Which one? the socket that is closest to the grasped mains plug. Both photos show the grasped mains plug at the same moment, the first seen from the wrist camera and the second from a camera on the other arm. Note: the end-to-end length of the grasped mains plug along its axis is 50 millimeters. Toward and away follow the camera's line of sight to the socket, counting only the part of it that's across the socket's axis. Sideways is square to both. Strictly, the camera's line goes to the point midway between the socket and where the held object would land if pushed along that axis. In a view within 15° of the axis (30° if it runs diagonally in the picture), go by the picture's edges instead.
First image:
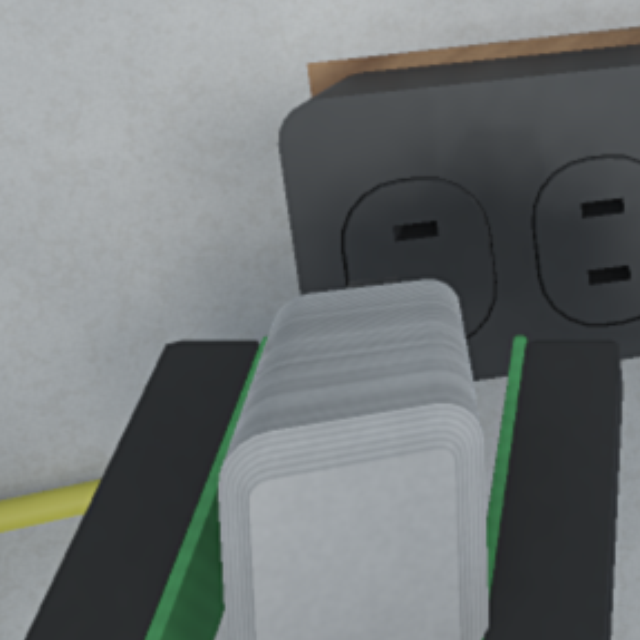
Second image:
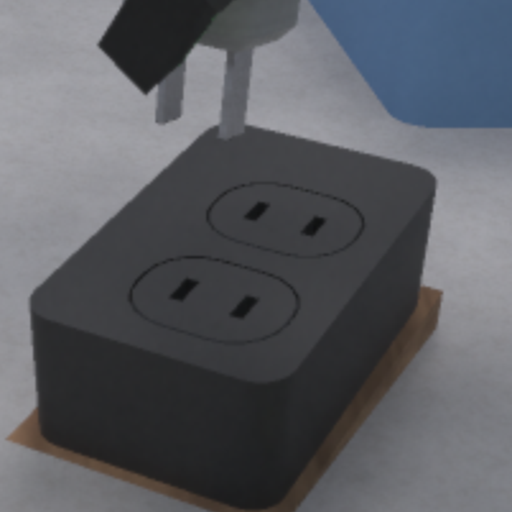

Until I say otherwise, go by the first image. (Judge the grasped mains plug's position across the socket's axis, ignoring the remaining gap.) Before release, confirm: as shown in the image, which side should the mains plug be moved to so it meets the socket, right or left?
Right
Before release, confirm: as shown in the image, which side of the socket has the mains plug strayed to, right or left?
Left
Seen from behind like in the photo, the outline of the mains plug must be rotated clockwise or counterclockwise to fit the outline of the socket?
counterclockwise
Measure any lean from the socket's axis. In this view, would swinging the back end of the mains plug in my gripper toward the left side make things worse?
No
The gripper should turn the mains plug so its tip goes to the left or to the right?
So the tip goes to the right.
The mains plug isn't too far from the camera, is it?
No, it isn't.
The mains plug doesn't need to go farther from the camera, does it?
Yes, it does.
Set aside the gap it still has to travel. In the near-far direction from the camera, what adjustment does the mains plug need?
Move it farther from the camera.
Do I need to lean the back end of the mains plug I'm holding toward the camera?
No.
